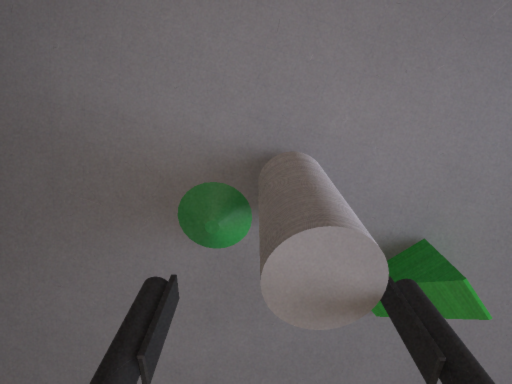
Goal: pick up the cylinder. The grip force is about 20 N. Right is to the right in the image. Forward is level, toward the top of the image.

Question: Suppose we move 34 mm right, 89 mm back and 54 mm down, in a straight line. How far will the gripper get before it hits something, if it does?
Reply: All the way

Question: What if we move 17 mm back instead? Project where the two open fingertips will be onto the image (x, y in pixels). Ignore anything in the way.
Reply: (182, 321) and (374, 322)

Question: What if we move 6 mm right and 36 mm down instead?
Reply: (210, 234) and (364, 236)
